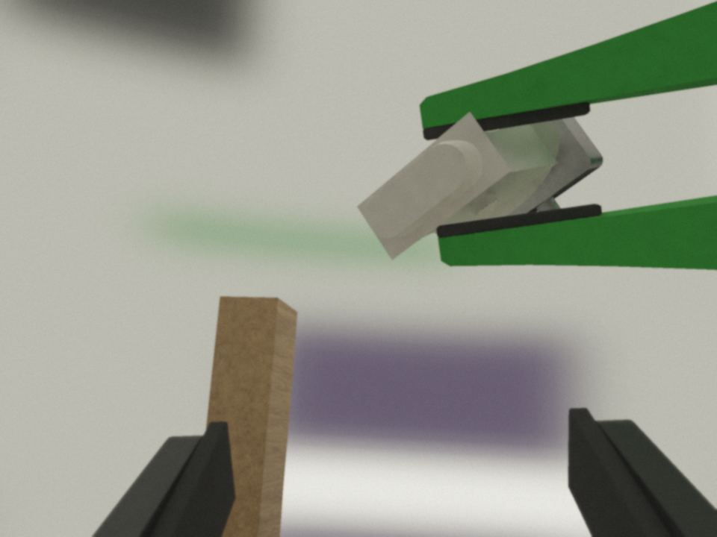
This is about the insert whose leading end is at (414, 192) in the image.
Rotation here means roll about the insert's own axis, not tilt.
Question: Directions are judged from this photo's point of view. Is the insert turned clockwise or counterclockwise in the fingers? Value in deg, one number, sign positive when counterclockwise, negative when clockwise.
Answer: 28

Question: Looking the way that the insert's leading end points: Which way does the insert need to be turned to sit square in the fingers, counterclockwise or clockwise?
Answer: Counterclockwise

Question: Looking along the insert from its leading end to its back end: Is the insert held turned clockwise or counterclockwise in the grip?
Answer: Counterclockwise

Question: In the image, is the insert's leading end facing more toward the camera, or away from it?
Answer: Toward

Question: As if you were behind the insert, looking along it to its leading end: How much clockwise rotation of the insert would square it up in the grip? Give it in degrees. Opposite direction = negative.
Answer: -28
